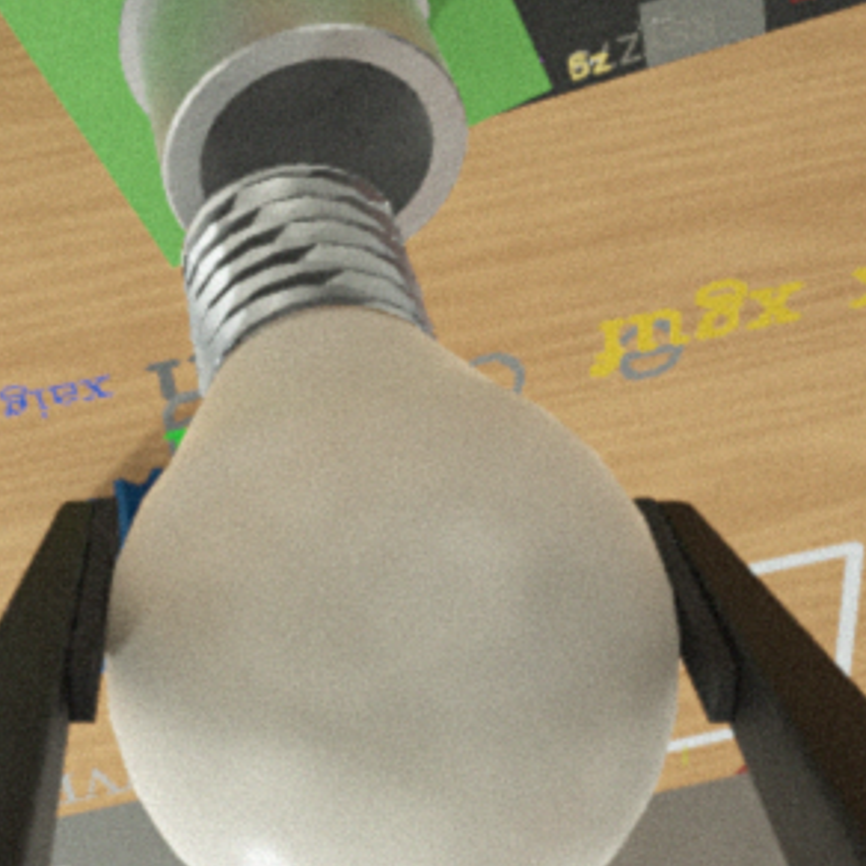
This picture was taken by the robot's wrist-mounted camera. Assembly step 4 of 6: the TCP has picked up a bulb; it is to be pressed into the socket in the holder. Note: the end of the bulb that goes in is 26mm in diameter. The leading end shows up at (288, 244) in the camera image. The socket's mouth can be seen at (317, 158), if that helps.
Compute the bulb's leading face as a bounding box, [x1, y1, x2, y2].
[187, 163, 388, 320]
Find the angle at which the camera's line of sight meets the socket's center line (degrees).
38
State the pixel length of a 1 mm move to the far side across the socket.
7.1
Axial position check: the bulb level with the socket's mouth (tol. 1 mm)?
yes
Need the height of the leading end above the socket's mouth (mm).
0.5
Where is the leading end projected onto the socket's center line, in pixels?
(318, 161)
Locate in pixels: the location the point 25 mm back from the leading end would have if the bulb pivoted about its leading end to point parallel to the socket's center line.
(331, 391)
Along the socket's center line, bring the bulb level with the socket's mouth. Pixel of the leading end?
(287, 241)
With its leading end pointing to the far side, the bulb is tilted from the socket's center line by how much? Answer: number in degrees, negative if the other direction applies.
-1
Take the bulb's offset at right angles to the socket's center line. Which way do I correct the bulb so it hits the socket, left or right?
right
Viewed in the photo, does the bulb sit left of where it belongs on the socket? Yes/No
Yes
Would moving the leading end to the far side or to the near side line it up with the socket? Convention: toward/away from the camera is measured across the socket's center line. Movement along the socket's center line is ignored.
near side
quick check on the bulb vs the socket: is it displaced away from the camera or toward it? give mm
away from the camera, 10.2 mm
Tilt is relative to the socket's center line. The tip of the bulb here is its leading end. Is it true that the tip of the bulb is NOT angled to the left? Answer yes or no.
yes
